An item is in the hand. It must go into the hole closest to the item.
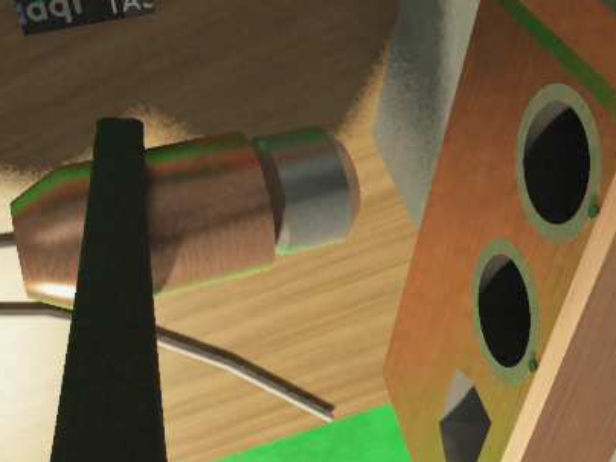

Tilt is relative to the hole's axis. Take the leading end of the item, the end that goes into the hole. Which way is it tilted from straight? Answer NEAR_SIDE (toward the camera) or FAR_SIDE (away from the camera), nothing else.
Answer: FAR_SIDE

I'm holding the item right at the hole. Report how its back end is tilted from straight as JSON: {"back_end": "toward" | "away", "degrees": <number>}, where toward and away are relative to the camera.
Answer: {"back_end": "toward", "degrees": 6}

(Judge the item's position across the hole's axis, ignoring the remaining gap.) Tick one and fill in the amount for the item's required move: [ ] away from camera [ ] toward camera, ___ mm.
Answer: Toward camera, 2.2 mm

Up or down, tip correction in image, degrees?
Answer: Down 13°

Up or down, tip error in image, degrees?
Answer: Up 13°

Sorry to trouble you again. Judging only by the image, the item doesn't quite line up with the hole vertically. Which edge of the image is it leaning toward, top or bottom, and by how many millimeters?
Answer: Bottom, 3.4 mm

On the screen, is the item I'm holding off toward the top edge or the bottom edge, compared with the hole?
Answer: bottom

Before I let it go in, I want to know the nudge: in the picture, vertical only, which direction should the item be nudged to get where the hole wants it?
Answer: Up
